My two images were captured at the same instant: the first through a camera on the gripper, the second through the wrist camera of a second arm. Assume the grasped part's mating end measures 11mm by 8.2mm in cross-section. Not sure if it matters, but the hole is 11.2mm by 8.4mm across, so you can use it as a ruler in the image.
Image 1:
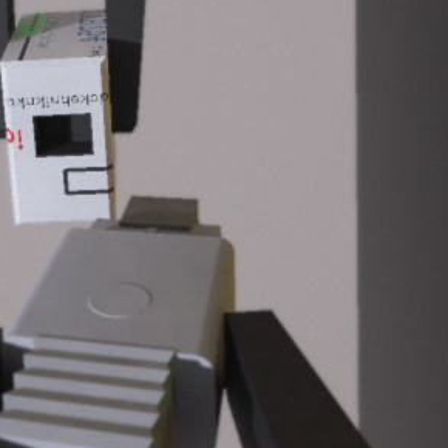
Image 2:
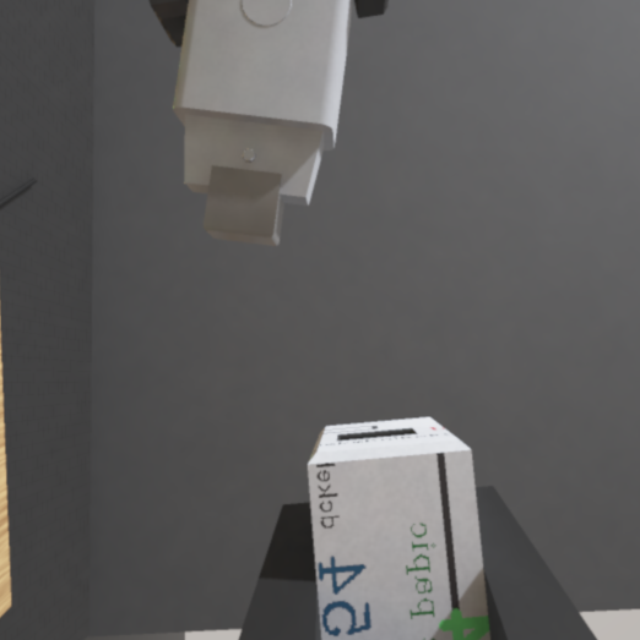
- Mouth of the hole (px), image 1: [63, 135]
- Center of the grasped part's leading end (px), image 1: [165, 218]
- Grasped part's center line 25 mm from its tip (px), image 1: [138, 299]
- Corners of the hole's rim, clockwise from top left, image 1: [34, 117], [89, 114], [92, 153], [37, 155]
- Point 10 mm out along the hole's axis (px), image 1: [60, 154]
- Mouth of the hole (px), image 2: [376, 434]
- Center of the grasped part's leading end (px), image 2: [242, 238]
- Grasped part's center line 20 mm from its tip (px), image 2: [258, 118]
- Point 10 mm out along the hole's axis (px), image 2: [370, 368]
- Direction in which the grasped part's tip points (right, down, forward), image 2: [-0.12, 0.99, -0.09]
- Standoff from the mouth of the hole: 32.5 mm
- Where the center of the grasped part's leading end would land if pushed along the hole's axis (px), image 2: [257, 442]
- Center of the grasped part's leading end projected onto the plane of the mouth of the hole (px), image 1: [156, 146]
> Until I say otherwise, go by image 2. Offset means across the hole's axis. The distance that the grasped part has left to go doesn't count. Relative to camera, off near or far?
Far
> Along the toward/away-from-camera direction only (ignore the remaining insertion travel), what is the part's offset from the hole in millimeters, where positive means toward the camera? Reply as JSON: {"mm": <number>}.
{"mm": -4.3}
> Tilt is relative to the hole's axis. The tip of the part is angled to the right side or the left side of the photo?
It is angled to the left side.
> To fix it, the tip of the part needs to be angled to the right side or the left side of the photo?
It needs to be angled to the right side.
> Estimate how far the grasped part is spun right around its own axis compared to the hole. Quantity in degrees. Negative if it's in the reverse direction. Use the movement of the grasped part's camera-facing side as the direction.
0
